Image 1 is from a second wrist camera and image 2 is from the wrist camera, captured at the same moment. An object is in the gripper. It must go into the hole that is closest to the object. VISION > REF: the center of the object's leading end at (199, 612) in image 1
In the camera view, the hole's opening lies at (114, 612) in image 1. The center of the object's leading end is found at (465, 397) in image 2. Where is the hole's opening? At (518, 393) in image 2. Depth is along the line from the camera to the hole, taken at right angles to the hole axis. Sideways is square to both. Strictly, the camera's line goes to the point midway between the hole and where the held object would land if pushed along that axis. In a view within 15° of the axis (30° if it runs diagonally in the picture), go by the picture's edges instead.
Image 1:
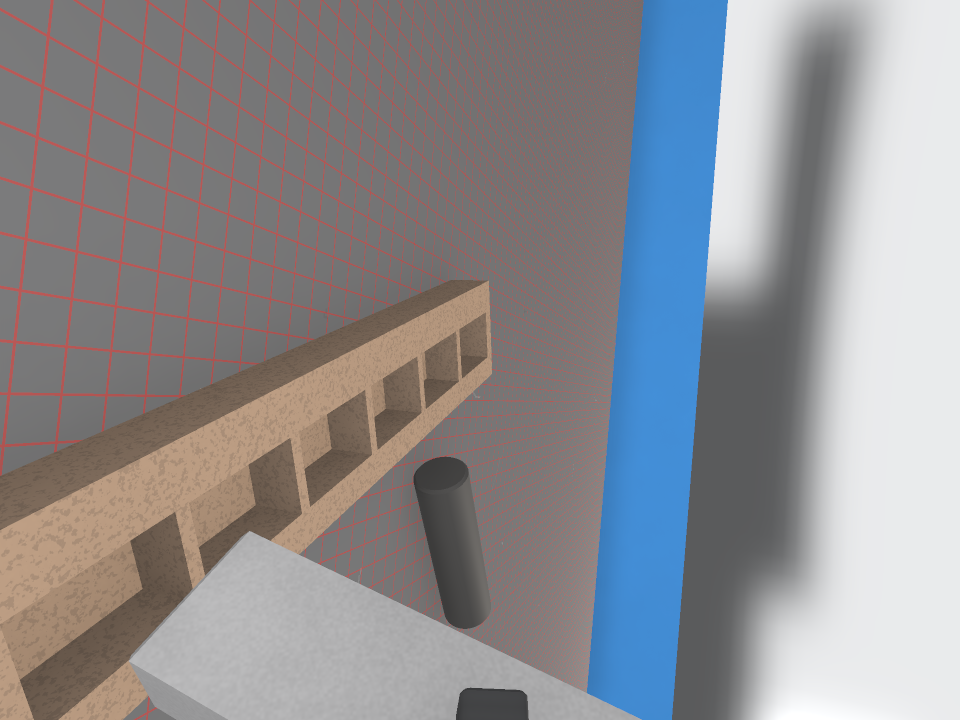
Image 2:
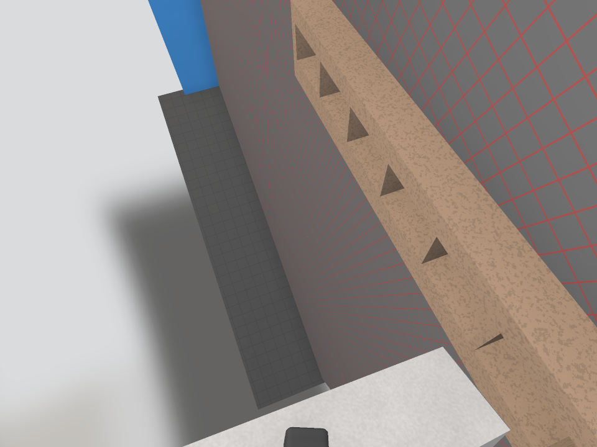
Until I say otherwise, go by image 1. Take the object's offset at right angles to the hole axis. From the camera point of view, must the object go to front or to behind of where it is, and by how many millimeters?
To front, 3 mm
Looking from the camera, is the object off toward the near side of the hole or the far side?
Far side
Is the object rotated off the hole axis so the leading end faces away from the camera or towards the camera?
towards
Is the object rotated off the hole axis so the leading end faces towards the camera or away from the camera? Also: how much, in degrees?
11.4° towards
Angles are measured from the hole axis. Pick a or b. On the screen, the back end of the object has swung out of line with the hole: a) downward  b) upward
a
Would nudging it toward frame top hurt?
Yes
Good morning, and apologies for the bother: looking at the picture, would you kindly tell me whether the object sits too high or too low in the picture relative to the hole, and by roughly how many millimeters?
Too high, by 3 mm
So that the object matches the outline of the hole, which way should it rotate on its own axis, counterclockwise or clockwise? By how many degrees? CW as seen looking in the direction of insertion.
16.0° clockwise
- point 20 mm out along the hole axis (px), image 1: (205, 639)
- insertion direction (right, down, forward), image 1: [-0.94, -0.07, 0.34]
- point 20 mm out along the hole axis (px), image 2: (457, 421)
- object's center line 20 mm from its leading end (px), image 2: (409, 423)
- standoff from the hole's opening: 14 mm
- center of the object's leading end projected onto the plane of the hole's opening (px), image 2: (508, 378)
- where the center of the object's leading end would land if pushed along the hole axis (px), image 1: (136, 594)
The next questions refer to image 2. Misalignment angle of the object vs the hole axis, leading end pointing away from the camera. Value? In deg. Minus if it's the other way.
15.0
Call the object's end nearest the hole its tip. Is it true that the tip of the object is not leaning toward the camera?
Yes
